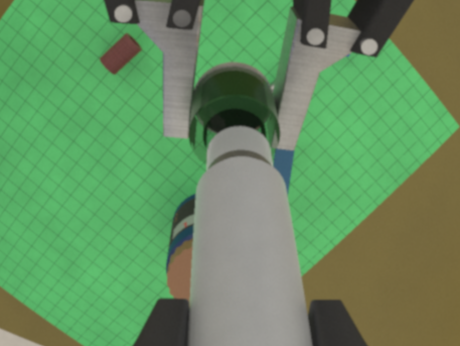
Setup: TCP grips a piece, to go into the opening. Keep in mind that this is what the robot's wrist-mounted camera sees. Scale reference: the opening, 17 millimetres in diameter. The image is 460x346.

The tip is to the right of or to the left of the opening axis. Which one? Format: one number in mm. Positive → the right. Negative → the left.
0.9

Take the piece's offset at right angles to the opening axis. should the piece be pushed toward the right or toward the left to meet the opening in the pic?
toward the left

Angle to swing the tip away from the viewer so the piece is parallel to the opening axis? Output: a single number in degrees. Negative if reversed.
0

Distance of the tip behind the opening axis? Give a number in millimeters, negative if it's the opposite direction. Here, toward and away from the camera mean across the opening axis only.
2.1

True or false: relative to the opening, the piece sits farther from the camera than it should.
True

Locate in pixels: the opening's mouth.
(234, 136)

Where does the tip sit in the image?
(238, 152)

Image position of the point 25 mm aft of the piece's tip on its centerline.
(242, 214)

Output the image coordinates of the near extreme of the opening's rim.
(233, 108)

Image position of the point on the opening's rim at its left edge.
(202, 138)

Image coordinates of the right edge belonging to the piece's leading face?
(268, 150)

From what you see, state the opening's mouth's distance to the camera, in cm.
12.7 cm

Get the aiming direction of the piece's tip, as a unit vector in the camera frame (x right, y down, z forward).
[-0.03, -0.66, 0.75]

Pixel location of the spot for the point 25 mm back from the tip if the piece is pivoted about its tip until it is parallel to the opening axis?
(242, 214)

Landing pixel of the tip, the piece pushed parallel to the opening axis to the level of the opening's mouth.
(238, 143)

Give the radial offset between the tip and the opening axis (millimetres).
2.3 mm
